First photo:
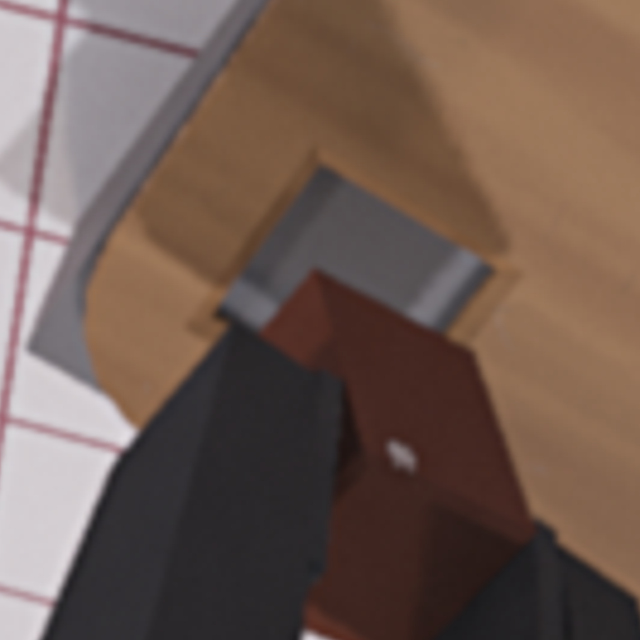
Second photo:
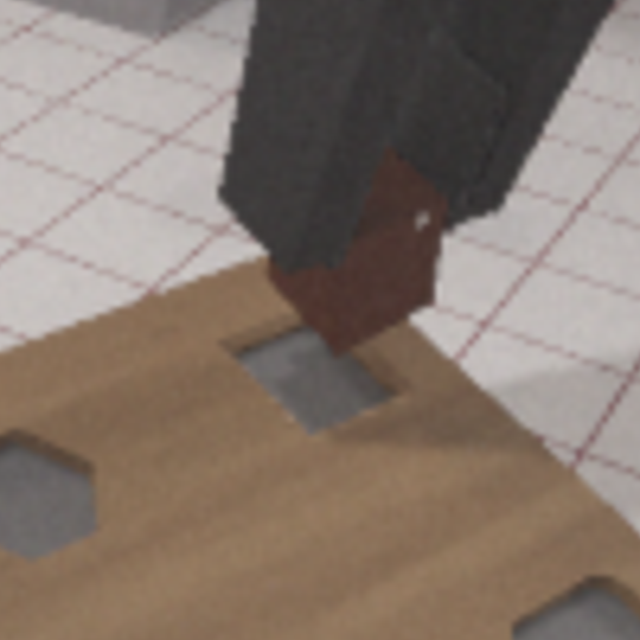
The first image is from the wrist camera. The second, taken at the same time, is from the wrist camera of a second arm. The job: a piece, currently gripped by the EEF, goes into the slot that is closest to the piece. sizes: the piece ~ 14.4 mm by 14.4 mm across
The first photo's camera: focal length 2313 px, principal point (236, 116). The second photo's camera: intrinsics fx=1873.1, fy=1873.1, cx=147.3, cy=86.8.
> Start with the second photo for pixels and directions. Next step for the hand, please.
Swing the piece's back end 9° right and 13° farther from the camera, pivoting on its leading end. Turn it 4° counterclockwise, as seen from its back end. Shift the piece 0.6 mm left and 0.8 mm closer to the camera. Then slide it straight in.
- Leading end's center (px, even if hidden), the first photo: (331, 372)
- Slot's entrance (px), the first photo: (352, 301)
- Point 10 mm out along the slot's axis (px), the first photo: (344, 368)
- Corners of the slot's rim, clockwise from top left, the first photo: (320, 169), (498, 277), (382, 426), (208, 324)
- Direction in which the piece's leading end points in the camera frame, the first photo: [-0.13, -0.54, 0.83]
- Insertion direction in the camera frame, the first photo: [0.10, -0.41, 0.91]
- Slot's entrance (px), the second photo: (318, 366)
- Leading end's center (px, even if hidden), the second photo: (349, 295)
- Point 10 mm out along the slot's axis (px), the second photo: (339, 307)
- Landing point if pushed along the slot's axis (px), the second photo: (324, 364)
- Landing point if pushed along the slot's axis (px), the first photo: (340, 293)

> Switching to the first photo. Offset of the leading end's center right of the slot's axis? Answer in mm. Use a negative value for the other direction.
-0.9

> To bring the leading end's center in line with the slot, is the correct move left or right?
Right
